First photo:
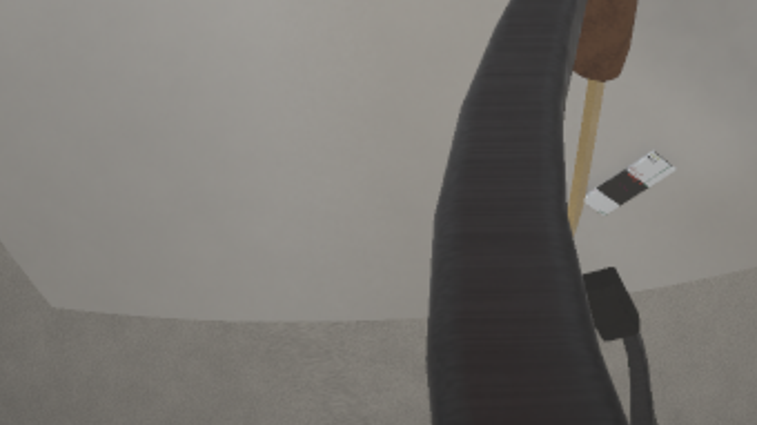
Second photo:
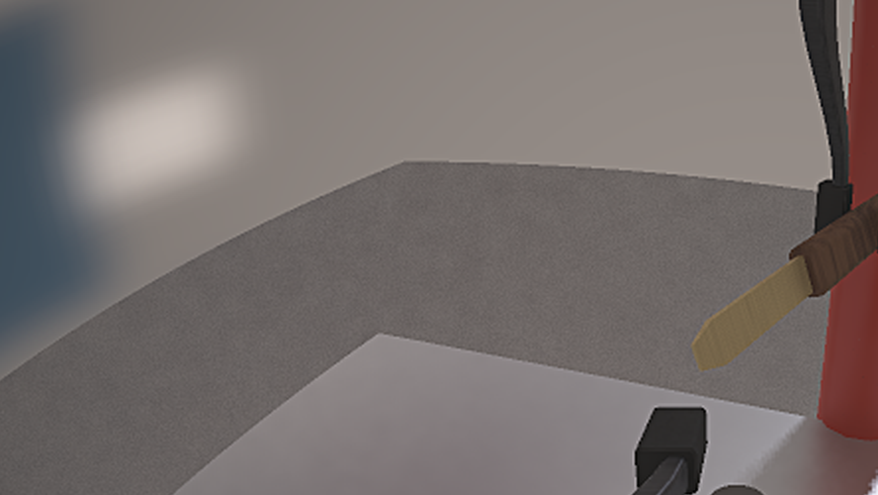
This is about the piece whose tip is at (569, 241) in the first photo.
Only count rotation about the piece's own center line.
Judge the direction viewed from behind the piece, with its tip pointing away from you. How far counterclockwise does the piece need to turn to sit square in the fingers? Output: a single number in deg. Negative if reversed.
+21
